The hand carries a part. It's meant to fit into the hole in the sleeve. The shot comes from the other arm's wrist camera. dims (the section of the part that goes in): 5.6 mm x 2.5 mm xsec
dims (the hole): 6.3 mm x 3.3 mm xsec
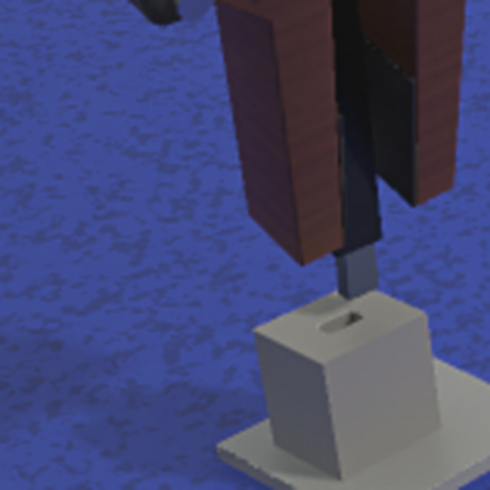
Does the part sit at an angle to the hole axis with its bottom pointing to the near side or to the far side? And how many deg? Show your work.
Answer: Bottom at [359, 291]
30 mm back along its center line: [337, 96]
If it were straight, that would be at [329, 95]
The difference has a component of 1.9 px to the near side
At about 2.85 px/mm, that's 1.9 / 2.85 = 0.7 mm
Its tail end leans asin(0.7 / 30) = 1° that way, so its bottom points to the far side
So: Far side, 1°
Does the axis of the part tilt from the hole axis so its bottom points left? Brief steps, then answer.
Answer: Bottom at [359, 291]
30 mm back along its center line: [337, 96]
If it were straight, that would be at [329, 95]
The difference has a component of 7.6 px right
At about 7.68 px/mm, that's 7.6 / 7.68 = 1.0 mm
Its tail end leans asin(1.0 / 30) = 2° that way, so its bottom points left
So: Yes
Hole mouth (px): [340, 321]
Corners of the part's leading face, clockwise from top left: [337, 295], [369, 281], [380, 287], [349, 301]
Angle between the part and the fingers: 20°
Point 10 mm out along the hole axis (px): [330, 258]
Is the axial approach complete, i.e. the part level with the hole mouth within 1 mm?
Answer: No
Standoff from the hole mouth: 3.0 mm
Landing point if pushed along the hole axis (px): [362, 310]
